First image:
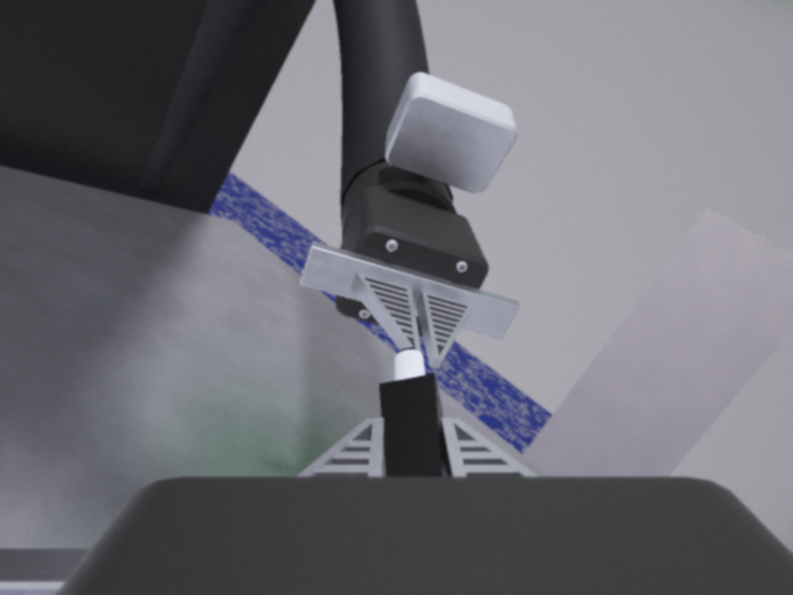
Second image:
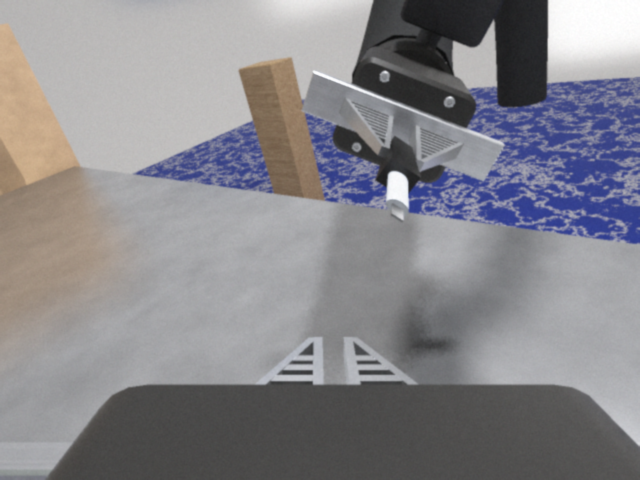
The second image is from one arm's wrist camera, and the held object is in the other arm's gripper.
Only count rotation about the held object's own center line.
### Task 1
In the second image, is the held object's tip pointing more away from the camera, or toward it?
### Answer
toward
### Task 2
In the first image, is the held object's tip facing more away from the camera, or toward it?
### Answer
away
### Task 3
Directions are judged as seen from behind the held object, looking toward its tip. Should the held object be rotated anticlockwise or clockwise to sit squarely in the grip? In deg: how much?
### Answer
clockwise, 12°
